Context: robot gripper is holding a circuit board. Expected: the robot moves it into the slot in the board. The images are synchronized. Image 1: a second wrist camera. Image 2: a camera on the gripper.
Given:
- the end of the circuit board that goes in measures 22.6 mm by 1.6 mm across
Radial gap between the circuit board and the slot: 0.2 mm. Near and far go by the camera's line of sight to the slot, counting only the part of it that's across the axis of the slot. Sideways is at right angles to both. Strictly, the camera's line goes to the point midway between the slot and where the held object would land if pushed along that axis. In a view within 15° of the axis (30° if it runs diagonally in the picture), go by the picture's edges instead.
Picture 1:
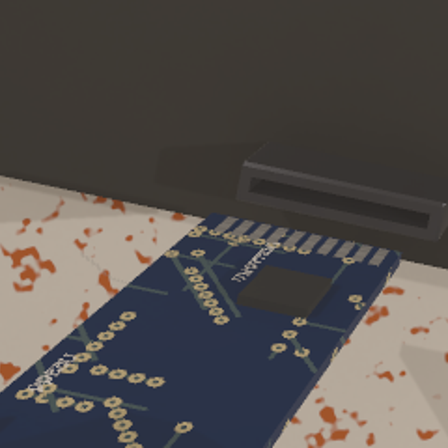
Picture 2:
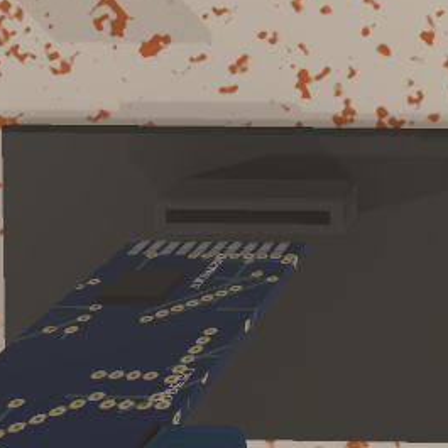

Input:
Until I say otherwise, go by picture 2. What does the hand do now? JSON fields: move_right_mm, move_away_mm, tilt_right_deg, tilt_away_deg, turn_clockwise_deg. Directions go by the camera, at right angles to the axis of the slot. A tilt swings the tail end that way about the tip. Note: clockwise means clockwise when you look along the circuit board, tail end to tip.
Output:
{"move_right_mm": 0.0, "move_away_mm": 0.1, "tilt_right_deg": 0, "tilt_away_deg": 0, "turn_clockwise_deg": 0}
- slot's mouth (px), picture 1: (339, 202)
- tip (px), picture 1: (306, 238)
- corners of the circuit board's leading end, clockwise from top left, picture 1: (213, 211), (402, 251), (400, 264), (210, 224)
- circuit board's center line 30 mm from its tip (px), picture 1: (159, 397)
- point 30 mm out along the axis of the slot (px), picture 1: (214, 336)
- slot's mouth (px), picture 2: (248, 216)
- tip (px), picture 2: (219, 246)
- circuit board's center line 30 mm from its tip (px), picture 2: (86, 386)
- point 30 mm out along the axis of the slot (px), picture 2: (135, 335)
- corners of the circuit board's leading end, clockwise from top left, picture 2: (132, 239), (306, 241), (306, 254), (132, 251)
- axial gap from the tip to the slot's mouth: 9.3 mm
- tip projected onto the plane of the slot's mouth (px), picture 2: (248, 216)
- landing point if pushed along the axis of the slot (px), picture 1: (338, 203)
